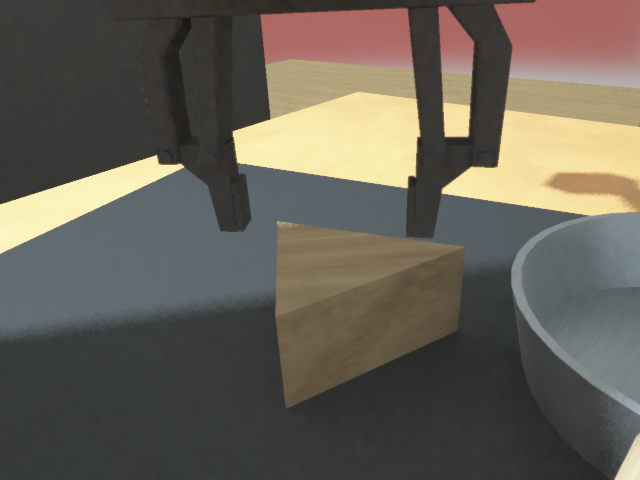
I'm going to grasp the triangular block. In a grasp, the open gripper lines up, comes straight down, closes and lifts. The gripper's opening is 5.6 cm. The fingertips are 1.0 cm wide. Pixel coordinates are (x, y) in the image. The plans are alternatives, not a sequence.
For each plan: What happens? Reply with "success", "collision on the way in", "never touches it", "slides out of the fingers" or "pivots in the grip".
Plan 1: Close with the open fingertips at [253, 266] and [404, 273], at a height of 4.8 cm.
never touches it
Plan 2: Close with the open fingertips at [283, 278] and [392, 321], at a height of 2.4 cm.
collision on the way in
